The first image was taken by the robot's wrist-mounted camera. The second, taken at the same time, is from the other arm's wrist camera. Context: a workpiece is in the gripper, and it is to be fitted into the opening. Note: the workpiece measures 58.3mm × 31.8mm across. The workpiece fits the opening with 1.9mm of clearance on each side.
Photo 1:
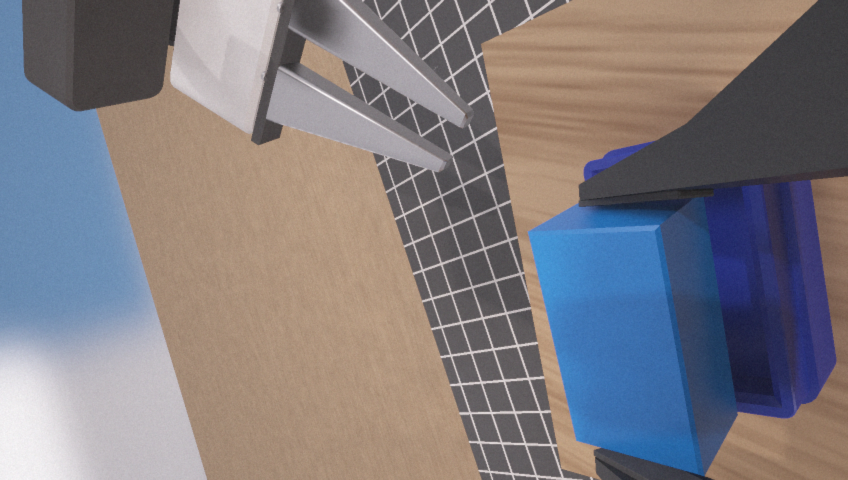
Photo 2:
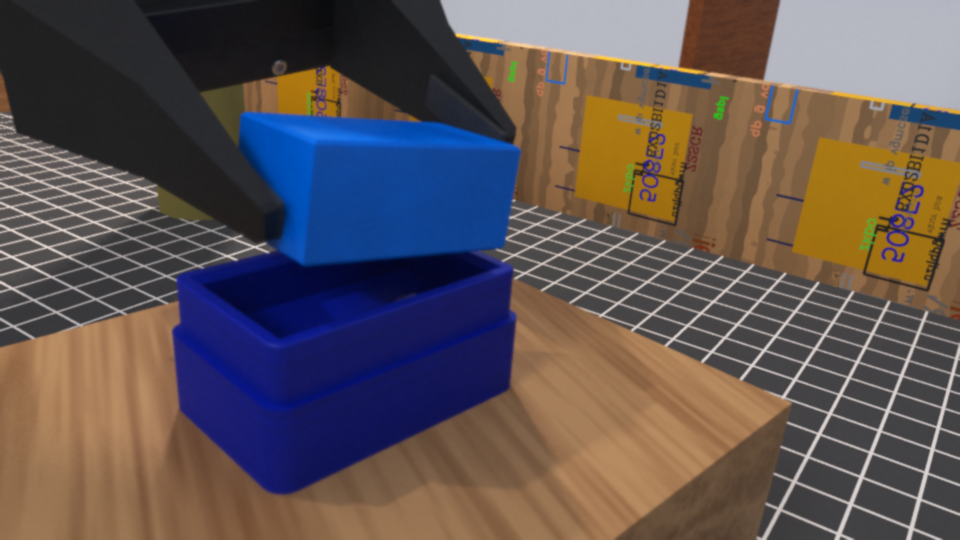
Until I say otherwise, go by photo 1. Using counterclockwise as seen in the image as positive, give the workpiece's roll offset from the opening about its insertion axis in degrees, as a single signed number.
-3
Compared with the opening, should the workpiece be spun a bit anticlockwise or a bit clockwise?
anticlockwise
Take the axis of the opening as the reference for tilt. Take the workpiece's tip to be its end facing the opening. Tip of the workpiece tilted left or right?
Left
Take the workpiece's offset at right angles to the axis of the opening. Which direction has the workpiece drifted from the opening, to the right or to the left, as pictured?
It has drifted to the left.
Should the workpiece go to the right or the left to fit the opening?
It should go to the right.
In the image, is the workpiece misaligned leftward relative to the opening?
Yes
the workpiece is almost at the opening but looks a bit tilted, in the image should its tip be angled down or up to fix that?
its tip should be angled down.
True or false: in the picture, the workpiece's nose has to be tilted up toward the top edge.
False
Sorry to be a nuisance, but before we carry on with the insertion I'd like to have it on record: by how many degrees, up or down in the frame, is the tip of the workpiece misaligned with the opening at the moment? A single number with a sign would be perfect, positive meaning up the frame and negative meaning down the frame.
+7°
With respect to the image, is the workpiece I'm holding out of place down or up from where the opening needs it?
down
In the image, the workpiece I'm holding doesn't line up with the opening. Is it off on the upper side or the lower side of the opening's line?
lower
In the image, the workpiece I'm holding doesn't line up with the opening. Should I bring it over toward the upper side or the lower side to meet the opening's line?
upper
